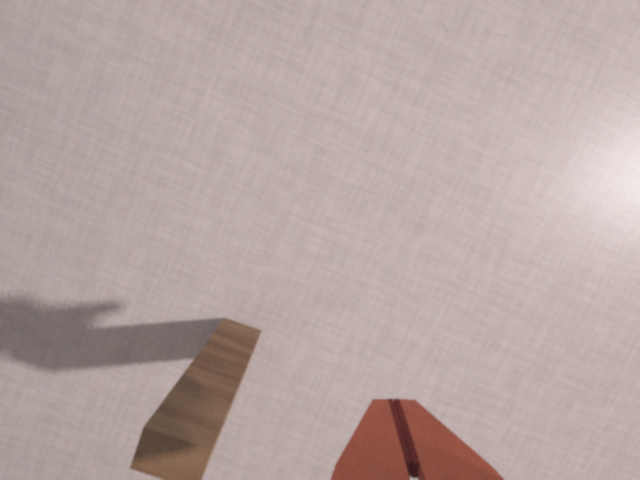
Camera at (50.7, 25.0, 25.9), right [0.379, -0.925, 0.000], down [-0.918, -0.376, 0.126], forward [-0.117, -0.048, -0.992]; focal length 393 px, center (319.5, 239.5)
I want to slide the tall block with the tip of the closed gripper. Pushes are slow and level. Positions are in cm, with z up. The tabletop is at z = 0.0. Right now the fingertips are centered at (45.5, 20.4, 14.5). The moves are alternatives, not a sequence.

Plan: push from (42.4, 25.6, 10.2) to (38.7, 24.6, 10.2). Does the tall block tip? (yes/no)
yes

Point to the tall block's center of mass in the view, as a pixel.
(215, 378)

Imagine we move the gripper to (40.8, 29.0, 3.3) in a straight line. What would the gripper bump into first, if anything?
The tall block

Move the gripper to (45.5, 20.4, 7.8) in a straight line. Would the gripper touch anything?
No

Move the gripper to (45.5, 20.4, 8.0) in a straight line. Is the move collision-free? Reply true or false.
true

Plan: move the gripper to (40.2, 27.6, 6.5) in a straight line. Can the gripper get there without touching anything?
No
